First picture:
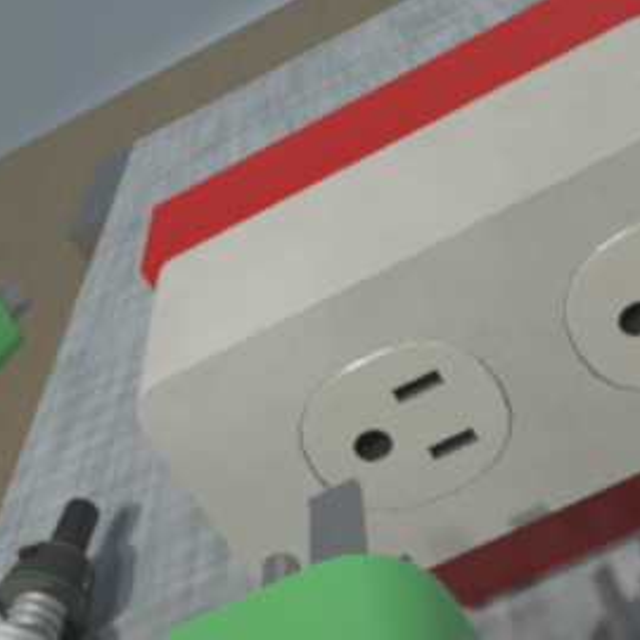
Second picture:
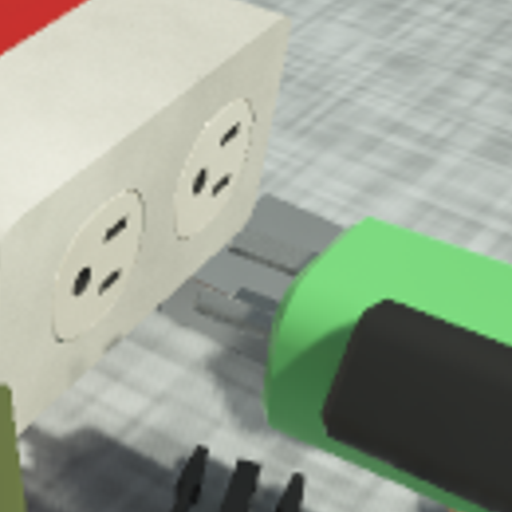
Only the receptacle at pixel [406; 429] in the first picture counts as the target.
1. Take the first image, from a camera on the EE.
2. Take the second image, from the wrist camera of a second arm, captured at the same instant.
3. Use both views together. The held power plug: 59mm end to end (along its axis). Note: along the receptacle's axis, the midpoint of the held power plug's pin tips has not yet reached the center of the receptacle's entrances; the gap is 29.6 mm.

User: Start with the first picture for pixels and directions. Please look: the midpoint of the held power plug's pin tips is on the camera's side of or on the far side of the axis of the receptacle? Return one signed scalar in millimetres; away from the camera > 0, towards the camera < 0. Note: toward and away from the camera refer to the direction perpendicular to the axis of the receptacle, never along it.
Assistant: -11.9
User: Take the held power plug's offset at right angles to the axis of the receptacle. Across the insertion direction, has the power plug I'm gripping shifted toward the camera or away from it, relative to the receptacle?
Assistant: It has shifted toward the camera.
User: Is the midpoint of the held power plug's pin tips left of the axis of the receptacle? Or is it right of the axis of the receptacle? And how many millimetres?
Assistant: Left, 13.8 mm
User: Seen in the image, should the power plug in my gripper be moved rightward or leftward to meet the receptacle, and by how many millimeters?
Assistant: Rightward, 13.8 mm
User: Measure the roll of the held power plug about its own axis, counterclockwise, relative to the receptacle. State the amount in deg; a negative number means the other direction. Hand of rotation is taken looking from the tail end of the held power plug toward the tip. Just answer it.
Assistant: 1
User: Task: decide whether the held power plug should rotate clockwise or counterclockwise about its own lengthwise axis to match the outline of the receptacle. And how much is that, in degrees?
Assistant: Clockwise, 1°
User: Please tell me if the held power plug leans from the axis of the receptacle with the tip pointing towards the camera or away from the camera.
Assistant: Away
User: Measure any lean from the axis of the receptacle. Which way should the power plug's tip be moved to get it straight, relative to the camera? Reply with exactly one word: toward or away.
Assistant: toward
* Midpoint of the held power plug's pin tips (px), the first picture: (323, 545)
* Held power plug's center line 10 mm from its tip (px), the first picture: (326, 618)
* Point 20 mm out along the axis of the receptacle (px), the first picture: (432, 535)
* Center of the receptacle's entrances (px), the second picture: (98, 267)
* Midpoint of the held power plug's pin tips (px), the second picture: (218, 283)
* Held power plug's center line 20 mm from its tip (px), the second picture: (322, 323)
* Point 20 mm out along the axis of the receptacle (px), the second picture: (186, 306)
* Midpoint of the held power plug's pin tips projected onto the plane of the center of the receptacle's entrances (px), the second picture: (79, 222)
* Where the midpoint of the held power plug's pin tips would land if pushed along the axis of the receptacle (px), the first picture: (306, 383)
